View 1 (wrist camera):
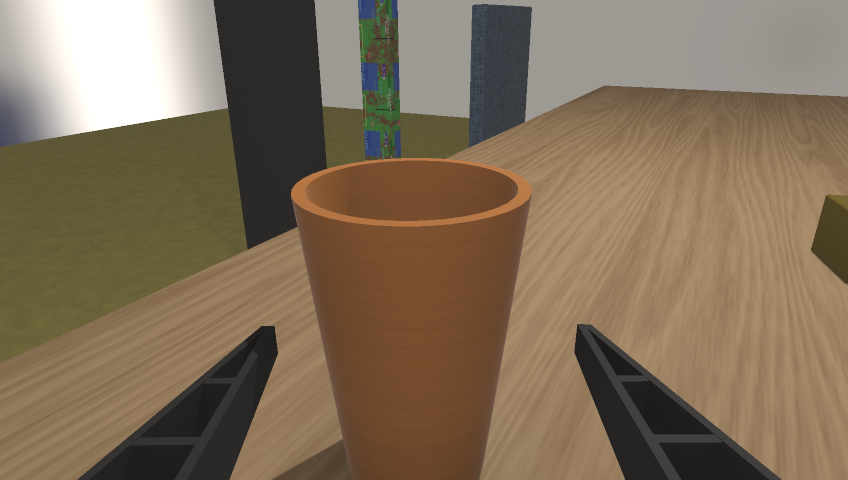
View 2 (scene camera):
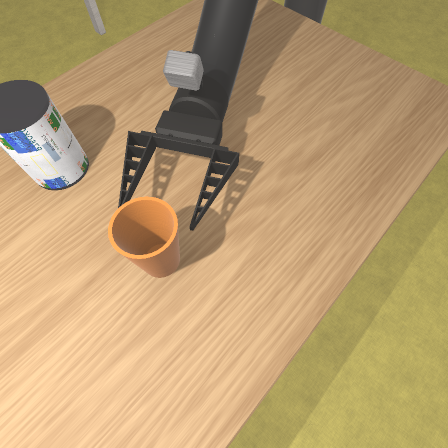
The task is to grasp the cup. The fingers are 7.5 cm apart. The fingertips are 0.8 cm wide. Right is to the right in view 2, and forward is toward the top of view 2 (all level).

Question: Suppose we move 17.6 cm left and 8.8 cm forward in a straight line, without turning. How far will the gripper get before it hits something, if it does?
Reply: About 8.5 cm
